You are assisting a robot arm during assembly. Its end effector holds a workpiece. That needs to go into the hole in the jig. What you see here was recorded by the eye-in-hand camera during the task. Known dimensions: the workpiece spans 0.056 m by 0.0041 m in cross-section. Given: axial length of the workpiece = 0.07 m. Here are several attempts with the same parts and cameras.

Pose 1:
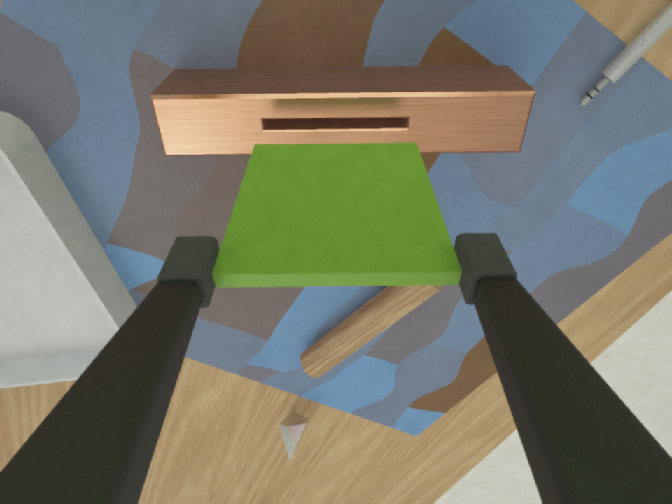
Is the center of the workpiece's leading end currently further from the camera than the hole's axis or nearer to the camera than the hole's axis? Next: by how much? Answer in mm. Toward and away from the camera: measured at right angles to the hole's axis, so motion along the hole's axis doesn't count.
0.0 mm

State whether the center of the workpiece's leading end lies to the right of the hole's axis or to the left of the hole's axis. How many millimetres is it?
0.0 mm

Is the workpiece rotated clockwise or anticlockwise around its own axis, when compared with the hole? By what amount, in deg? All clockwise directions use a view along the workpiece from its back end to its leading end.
0°
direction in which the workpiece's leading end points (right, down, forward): [-0.01, -0.60, 0.80]

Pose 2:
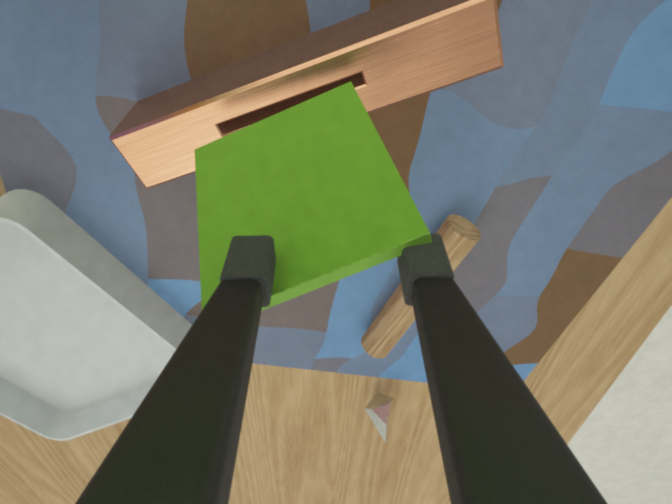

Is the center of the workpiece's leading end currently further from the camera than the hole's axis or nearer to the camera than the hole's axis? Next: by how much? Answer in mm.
0.8 mm nearer

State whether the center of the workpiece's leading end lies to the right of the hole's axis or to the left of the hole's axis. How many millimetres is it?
4.0 mm left

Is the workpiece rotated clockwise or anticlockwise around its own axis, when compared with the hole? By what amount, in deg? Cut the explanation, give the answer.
0°
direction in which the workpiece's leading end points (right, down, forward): [-0.23, -0.72, 0.65]

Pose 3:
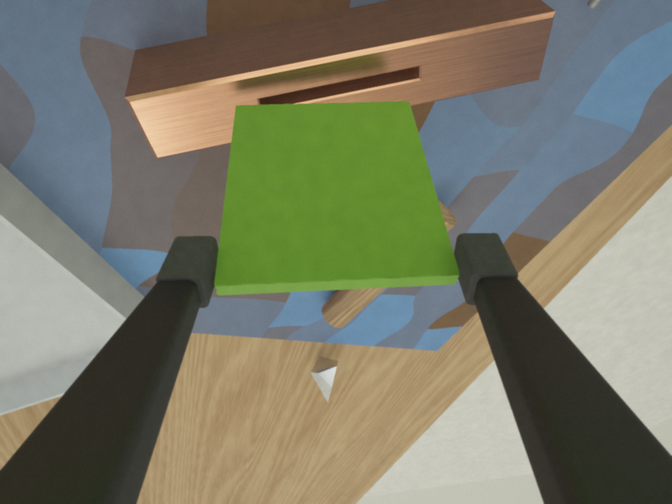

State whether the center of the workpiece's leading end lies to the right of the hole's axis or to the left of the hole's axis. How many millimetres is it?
7.5 mm left

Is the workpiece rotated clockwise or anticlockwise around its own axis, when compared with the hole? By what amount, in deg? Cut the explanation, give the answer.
7° clockwise
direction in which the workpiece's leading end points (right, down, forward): [-0.07, -0.78, 0.62]

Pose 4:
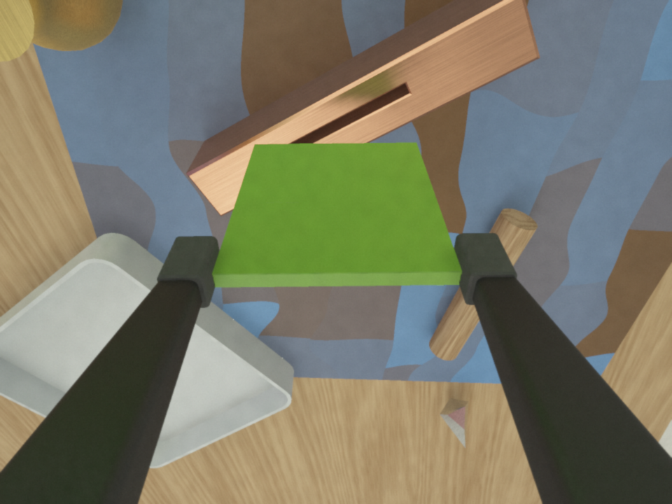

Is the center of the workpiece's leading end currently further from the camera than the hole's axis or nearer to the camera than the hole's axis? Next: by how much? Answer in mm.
1.0 mm nearer

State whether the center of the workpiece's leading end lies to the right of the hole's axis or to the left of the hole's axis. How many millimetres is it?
2.4 mm left

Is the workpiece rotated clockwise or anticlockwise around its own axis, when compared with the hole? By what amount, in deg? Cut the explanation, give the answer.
28° clockwise
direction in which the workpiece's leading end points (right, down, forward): [-0.01, -0.60, 0.80]
